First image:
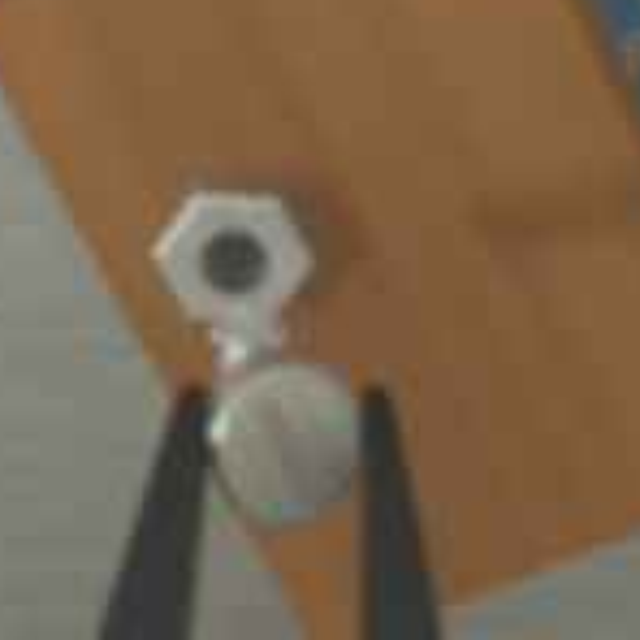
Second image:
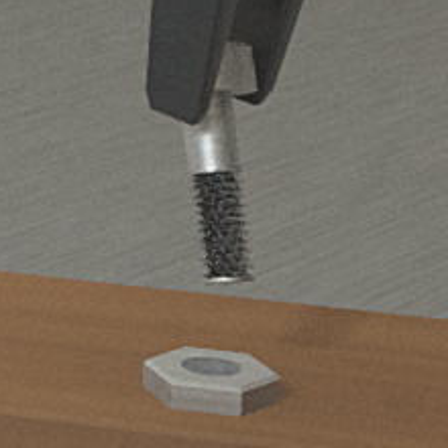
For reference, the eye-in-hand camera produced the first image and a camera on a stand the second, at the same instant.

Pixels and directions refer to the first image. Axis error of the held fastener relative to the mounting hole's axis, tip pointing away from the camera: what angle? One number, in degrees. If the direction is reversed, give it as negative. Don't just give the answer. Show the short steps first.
Tip at (247, 333)
20 mm back along its center line: (285, 438)
If it were straight, that would be at (225, 534)
The difference has a component of 87.8 px nearer to the camera
At about 14.13 px/mm, that's 87.8 / 14.13 = 6.2 mm
Its rear end leans asin(6.2 / 20) = 18° that way, so its tip points further from the camera
So: 18
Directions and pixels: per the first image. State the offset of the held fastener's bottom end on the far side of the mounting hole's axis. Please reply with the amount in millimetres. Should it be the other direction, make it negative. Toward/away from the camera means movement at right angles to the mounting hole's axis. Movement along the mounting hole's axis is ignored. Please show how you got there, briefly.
The first image: tip at (247, 333), mounting hole at (234, 263)
The second image: tip at (229, 282), mounting hole at (211, 366)
Let g be the gap along the axis, d the offset away from the first image's camera, and s the offset to the right in the first image
s ≈ 1.6 mm
In the first image it looks 4.6 mm out along the axis: 0.55 g + 0.84 d - 0.01 s = 4.6
In the second image it looks 7.7 mm out along the axis: 0.95 g - 0.18 d + 0.25 s = 7.7
Solving: g = 7.8 mm, d = 0.4 mm
So: 0.4
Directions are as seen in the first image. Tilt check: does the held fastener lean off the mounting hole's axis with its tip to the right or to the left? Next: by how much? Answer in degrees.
left, 8°
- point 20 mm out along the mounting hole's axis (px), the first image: (211, 439)
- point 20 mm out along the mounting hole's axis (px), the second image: (219, 155)
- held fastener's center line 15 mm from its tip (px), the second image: (208, 120)
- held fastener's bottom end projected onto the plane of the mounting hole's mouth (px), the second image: (226, 364)
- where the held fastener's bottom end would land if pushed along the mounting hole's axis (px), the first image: (254, 270)
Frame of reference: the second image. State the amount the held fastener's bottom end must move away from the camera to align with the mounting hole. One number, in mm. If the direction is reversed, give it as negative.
-1.0
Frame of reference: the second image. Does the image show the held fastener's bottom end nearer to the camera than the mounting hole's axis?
no
